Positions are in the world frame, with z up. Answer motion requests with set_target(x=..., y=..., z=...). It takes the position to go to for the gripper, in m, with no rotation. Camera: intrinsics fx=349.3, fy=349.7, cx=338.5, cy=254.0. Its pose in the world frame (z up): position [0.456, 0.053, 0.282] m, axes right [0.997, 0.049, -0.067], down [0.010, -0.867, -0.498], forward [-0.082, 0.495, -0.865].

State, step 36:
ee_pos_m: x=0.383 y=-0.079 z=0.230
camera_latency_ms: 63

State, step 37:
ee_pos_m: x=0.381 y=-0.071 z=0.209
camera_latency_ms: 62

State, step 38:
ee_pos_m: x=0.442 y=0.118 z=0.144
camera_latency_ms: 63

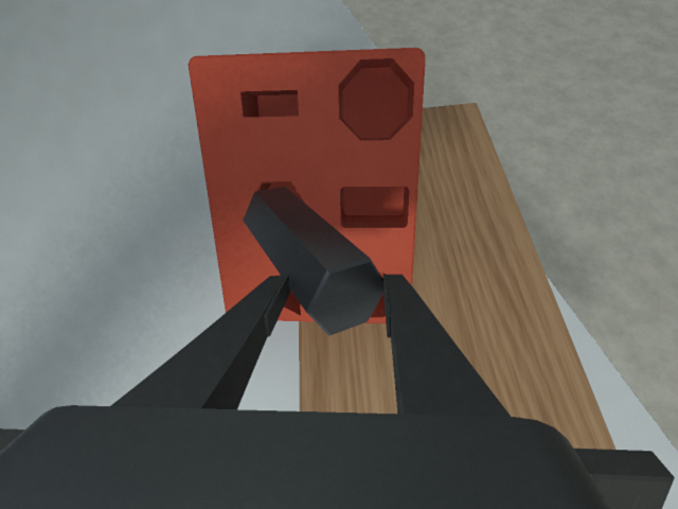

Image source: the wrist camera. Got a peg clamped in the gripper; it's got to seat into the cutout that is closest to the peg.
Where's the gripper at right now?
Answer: x=0.442 y=0.118 z=0.144
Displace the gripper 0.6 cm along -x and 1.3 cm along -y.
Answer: set_target(x=0.436, y=0.105, z=0.144)
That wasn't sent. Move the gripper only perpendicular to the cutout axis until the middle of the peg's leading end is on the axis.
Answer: set_target(x=0.442, y=0.118, z=0.144)
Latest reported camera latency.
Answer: 63 ms
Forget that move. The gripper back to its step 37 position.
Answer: set_target(x=0.381, y=-0.071, z=0.209)
